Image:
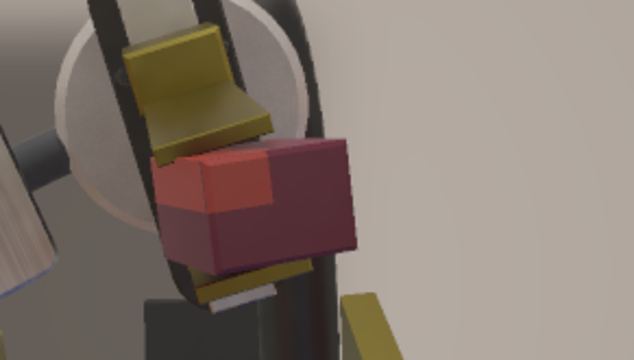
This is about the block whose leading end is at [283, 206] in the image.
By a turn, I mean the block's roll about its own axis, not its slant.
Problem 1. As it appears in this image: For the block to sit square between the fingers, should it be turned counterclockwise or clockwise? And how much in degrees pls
counterclockwise, 11 deg
